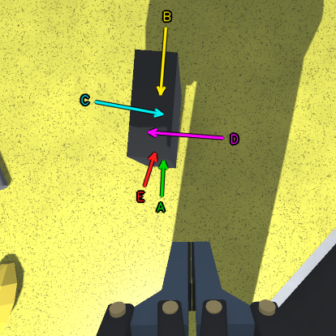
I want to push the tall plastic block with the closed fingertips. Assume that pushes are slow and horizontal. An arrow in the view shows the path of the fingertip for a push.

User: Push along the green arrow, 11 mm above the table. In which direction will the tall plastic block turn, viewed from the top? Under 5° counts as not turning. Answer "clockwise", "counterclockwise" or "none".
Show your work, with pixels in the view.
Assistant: The push goes from (161, 195) to (163, 161).
In the view, it goes mostly up.
The center of mass is at (159, 120). Projected to the push's height, it's at (163, 128).
The push's line passes through the center of mass.
Pushing up, through the center of mass, slides it with almost no turn.
Answer: none
